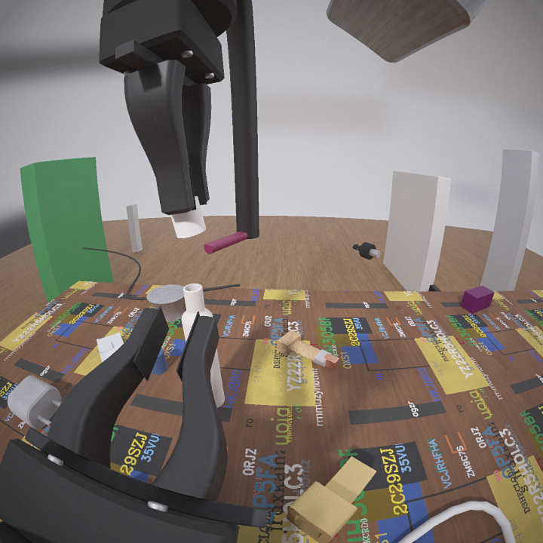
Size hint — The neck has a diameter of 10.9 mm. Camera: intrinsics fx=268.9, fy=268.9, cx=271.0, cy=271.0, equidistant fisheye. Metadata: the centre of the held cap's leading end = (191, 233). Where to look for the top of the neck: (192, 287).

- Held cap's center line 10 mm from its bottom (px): (186, 215)
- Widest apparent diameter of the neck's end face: 19 px
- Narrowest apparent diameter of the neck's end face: 8 px
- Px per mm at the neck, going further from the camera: 0.8
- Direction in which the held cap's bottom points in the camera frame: [0.19, 0.89, 0.41]
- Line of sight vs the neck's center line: 65°
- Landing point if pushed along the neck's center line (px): (197, 287)
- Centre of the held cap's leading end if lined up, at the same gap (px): (186, 233)
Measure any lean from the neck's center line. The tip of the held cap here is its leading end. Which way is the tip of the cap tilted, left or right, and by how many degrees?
Right, 11 degrees
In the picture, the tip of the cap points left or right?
right
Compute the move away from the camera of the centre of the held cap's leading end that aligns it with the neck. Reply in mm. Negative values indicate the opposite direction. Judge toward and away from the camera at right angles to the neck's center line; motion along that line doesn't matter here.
1.2
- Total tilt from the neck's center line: 11°
